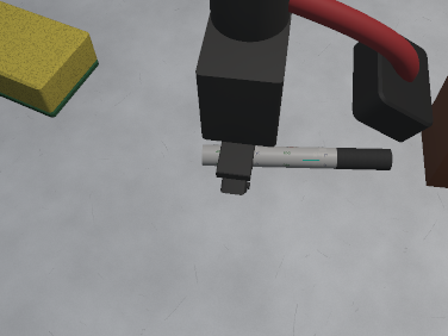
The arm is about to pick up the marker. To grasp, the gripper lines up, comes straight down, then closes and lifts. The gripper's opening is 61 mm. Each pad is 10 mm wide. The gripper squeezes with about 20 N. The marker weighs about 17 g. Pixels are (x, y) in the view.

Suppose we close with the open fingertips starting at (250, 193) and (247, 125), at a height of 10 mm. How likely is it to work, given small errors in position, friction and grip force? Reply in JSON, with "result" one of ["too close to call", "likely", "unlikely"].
{"result": "too close to call"}
